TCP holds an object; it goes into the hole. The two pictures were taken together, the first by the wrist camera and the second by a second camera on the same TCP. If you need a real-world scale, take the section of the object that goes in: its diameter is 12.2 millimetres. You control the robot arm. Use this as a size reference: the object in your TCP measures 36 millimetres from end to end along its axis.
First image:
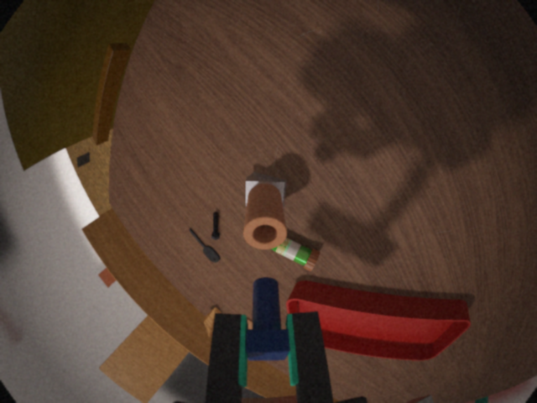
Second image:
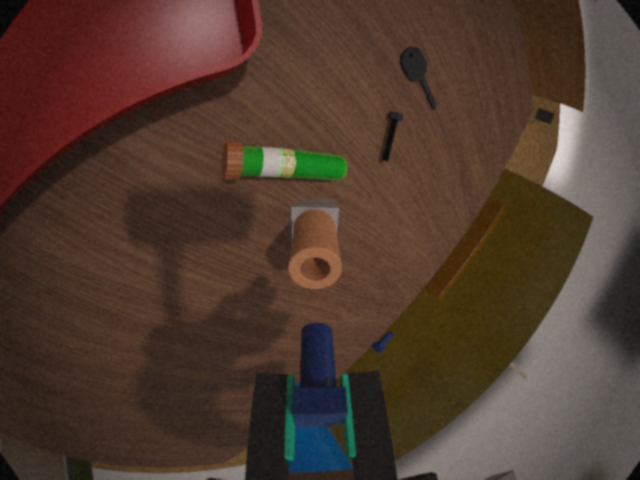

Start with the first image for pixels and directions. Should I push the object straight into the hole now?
Yes. It's lined up and straight, so slide it straight in.
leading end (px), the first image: (265, 284)
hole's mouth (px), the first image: (265, 234)
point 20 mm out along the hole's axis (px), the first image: (265, 259)
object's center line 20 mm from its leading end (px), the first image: (266, 322)
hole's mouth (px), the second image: (315, 270)
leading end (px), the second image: (316, 331)
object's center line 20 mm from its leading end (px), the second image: (317, 378)
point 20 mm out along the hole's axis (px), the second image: (315, 299)
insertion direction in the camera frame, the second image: [-0.03, -0.56, 0.83]
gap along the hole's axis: 36.9 mm
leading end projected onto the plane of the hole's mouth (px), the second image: (315, 271)
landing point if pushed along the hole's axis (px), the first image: (264, 233)
